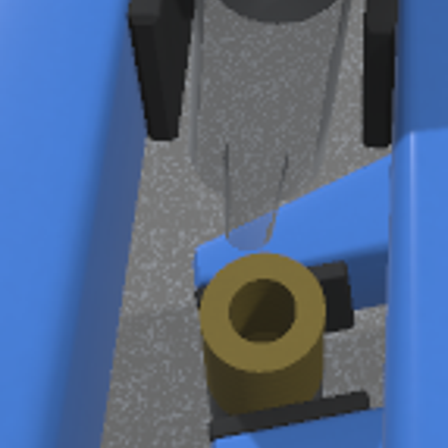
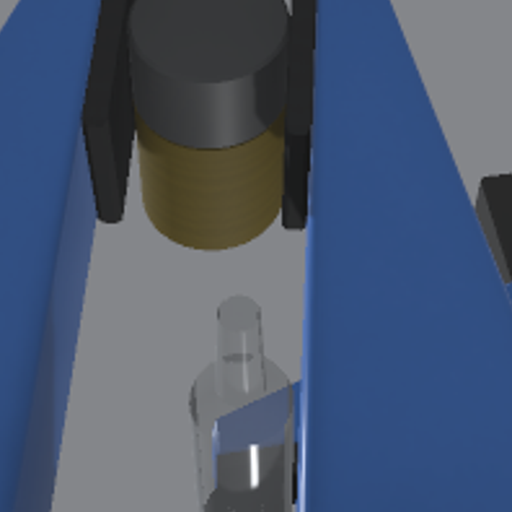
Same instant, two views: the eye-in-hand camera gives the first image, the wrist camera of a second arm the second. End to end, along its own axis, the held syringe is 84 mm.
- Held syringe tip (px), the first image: (248, 228)
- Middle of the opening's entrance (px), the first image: (262, 310)
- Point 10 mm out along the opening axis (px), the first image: (261, 270)
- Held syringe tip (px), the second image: (238, 313)
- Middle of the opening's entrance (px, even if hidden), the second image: (213, 189)
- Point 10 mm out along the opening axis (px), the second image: (215, 248)
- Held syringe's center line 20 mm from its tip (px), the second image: (242, 413)
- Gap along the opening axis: 24.2 mm
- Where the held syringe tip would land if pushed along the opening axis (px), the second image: (238, 180)
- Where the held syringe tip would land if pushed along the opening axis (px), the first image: (253, 332)
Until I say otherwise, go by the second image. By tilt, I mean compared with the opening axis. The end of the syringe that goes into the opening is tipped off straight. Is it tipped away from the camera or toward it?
away
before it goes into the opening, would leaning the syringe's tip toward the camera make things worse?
no
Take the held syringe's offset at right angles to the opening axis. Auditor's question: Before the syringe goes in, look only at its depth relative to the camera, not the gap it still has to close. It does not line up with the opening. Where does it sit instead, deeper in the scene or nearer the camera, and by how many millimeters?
Deeper in the scene, 1.0 mm
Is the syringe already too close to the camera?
No
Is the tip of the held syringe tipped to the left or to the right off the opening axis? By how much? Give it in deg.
1° left
